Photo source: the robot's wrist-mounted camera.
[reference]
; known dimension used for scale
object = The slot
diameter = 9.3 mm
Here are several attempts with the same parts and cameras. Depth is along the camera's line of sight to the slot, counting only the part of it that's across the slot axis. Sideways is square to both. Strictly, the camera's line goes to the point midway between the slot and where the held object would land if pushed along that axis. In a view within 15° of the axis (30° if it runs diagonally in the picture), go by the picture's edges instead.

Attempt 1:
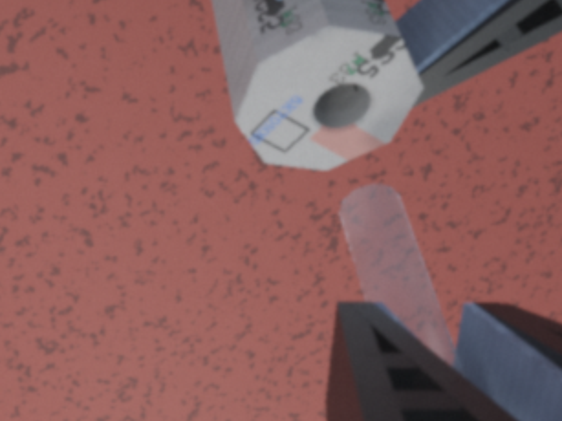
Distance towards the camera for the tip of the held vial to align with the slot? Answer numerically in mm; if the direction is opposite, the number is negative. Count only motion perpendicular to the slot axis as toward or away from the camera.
+1.4
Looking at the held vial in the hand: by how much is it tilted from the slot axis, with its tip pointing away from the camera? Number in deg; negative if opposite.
-4
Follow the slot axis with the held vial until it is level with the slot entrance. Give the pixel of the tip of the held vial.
(340, 115)
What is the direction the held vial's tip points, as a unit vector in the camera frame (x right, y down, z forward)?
[-0.06, -0.82, 0.57]
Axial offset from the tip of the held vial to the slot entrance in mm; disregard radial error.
19.6 mm

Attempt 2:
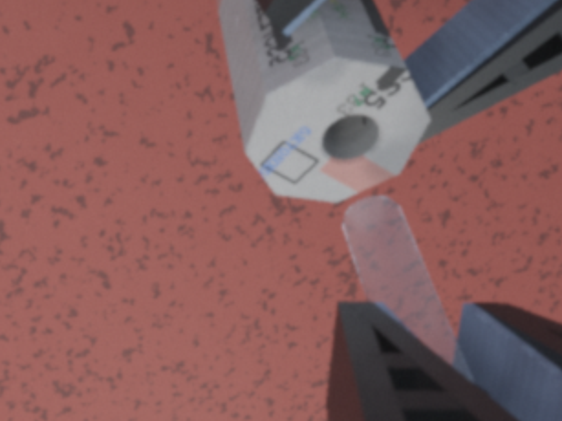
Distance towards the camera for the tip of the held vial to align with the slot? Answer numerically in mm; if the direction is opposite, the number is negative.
+1.3
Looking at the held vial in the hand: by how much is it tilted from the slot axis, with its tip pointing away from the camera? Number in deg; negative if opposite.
-1
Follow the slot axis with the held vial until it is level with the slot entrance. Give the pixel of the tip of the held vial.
(347, 147)
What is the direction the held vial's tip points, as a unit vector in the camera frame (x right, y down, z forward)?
[-0.03, -0.74, 0.67]
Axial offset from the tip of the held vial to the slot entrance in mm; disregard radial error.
16.8 mm
